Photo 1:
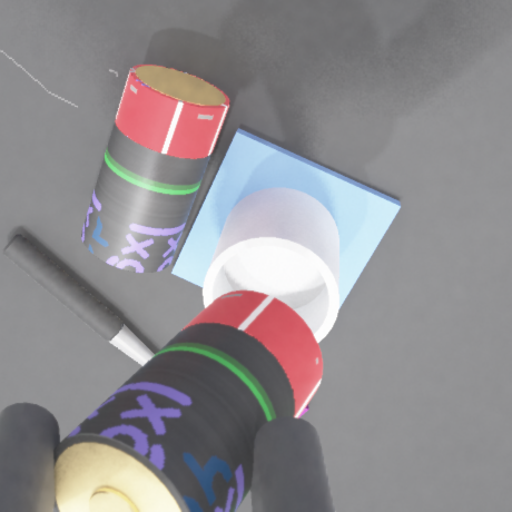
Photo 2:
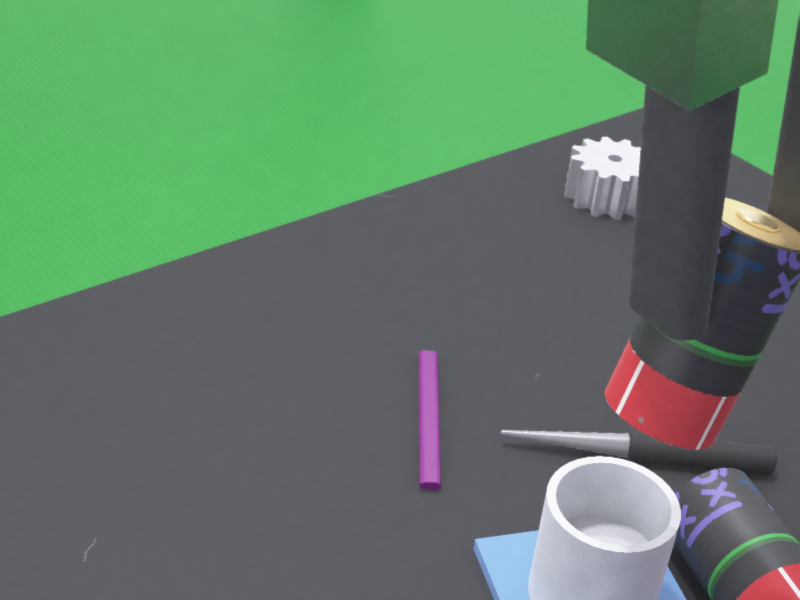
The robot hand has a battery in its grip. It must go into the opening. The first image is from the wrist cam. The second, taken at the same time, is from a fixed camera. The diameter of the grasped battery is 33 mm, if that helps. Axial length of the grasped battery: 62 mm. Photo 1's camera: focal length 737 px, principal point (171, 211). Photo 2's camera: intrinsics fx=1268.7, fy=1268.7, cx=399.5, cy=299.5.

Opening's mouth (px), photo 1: (269, 298)
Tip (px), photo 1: (258, 350)
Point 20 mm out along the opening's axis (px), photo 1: (263, 334)
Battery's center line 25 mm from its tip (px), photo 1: (211, 406)
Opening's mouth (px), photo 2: (613, 502)
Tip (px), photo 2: (659, 415)
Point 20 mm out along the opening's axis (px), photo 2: (625, 453)
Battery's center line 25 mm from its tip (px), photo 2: (697, 339)
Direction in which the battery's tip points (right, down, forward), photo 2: [-0.33, 0.86, 0.39]
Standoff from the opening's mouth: 41.0 mm
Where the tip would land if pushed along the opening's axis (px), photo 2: (632, 520)
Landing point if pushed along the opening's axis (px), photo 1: (272, 273)

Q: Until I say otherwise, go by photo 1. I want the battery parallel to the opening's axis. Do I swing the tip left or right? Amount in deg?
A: Left, 19°

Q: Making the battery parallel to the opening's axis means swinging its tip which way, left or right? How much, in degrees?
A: Left, 19°

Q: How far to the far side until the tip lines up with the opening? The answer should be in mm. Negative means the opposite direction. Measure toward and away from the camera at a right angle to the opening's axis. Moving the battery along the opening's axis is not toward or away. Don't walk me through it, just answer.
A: 8.5

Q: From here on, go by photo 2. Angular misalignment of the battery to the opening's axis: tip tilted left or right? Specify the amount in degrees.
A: Left, 11°

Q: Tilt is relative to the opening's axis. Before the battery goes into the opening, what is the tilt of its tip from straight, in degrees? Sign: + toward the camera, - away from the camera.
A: +15°

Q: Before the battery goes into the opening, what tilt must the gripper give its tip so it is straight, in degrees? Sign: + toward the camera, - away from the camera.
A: -15°
